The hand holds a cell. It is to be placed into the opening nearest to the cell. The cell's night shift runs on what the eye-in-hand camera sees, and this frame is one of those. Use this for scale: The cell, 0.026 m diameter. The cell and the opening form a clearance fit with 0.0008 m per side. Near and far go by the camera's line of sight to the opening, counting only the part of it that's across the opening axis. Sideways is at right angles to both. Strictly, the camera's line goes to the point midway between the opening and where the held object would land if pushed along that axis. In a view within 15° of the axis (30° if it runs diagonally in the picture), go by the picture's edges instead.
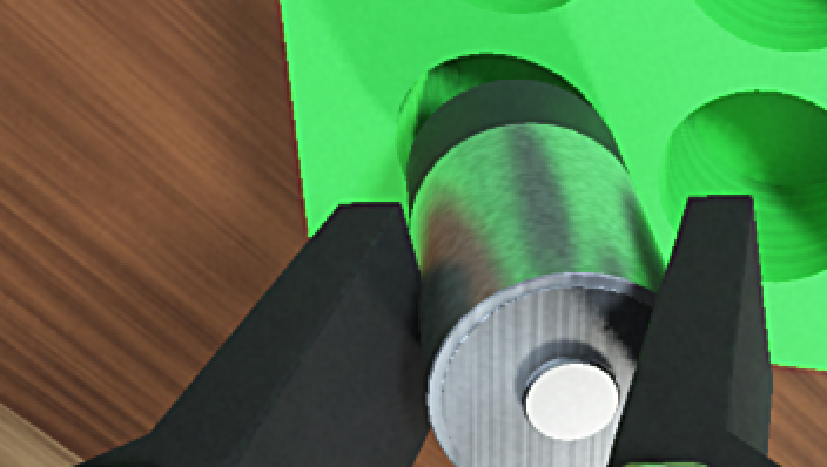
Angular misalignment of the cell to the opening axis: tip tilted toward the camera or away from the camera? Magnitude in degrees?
away, 13.3°

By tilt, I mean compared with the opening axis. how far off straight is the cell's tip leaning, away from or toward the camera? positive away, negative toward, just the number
+13.3°

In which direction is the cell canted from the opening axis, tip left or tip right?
left

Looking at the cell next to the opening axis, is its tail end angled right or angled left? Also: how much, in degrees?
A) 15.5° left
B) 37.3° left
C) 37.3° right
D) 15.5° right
D

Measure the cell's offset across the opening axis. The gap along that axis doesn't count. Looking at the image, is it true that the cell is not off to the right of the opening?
No

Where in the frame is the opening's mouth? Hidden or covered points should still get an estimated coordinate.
(506, 156)

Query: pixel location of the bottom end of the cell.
(517, 178)

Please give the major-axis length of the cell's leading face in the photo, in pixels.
217 px

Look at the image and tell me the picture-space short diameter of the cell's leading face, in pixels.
192 px

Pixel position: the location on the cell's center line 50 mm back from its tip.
(570, 395)

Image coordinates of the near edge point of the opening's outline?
(552, 70)

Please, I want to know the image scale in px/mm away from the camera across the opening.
6.8

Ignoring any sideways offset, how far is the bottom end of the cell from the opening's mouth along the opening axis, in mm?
4 mm
